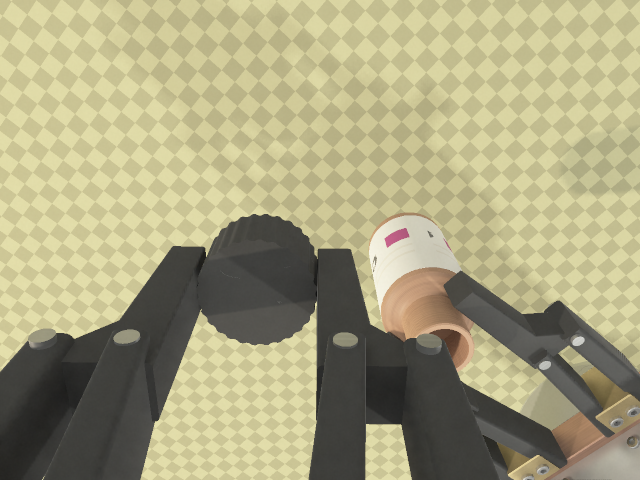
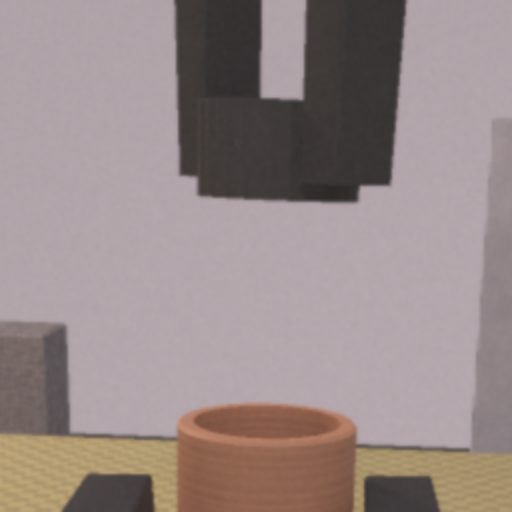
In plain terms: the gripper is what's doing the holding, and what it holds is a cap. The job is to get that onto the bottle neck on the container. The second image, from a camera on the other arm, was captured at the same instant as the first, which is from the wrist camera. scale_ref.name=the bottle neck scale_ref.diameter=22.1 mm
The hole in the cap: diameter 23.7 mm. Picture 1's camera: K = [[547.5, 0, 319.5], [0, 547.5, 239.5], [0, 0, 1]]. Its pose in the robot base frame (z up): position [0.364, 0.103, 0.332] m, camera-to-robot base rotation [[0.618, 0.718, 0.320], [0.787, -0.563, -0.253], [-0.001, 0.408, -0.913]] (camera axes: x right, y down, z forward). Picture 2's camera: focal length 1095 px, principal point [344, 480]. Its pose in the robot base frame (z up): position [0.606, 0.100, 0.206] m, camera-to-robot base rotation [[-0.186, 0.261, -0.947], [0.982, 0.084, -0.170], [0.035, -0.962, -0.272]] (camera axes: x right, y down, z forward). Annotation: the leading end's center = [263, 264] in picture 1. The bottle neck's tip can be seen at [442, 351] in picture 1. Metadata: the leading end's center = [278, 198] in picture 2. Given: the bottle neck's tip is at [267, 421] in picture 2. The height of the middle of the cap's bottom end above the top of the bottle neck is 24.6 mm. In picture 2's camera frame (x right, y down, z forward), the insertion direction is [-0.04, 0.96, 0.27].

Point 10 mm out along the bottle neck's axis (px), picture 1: [448, 369]
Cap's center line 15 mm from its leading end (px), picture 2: [280, 111]
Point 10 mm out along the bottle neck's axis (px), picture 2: [269, 340]
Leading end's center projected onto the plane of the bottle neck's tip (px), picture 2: [275, 334]
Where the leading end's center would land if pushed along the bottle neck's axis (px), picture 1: [270, 229]
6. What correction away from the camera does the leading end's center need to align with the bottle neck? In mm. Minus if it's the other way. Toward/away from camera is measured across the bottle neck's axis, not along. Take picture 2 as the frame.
-73.2
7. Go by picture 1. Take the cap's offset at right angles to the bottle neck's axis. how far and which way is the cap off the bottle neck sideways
49.7 mm left
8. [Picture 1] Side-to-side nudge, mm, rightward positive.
49.7 mm
